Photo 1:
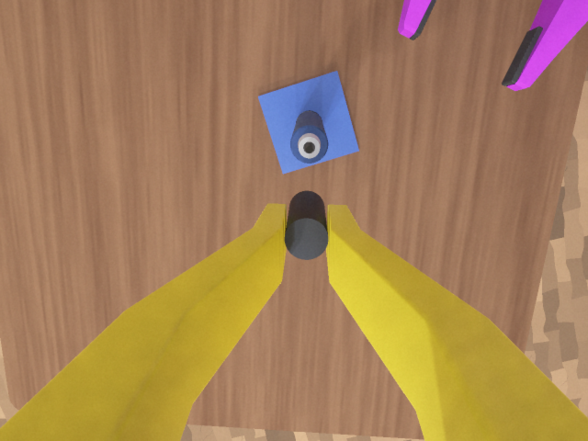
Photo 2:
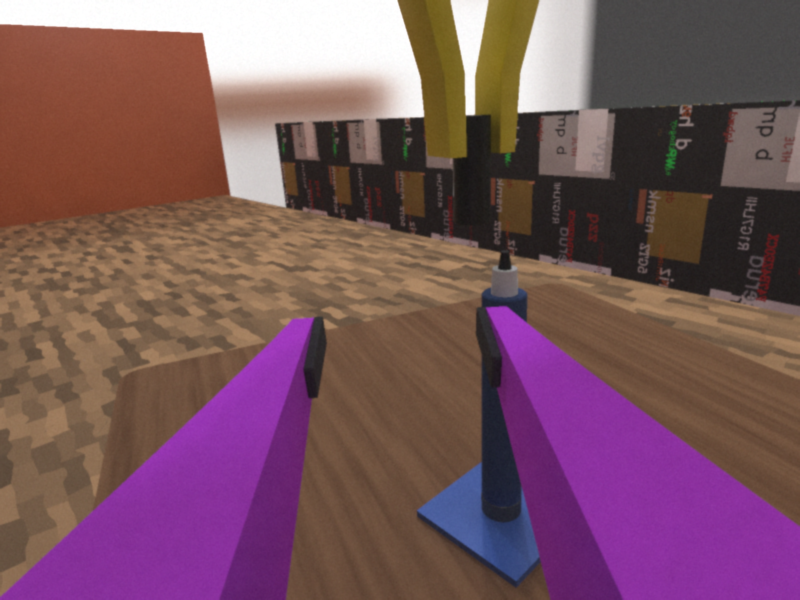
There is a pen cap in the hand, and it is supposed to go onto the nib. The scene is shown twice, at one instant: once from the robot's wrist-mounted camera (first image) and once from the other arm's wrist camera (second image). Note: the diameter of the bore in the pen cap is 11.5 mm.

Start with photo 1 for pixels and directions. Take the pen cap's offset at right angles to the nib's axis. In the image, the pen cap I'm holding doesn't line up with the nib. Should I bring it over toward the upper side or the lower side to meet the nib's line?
upper
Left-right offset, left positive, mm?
1 mm
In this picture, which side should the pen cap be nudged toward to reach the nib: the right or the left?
It should be nudged toward the right.
